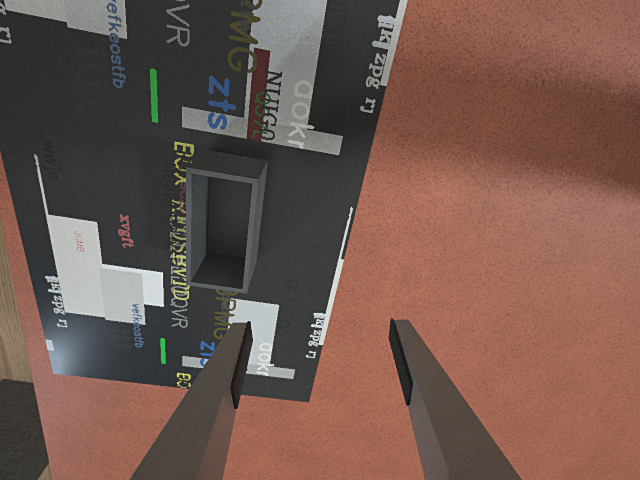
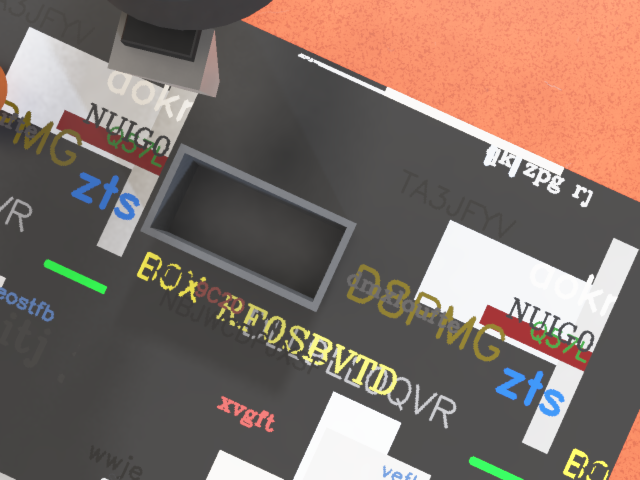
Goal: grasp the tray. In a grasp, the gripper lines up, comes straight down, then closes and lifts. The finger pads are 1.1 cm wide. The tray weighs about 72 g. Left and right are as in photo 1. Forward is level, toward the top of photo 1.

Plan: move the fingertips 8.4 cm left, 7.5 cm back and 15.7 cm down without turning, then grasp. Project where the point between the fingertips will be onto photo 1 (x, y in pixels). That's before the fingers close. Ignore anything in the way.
(230, 277)

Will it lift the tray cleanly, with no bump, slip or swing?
No

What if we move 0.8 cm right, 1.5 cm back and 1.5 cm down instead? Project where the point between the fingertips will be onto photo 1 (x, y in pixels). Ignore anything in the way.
(335, 331)

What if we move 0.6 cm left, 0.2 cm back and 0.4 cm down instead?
(307, 326)
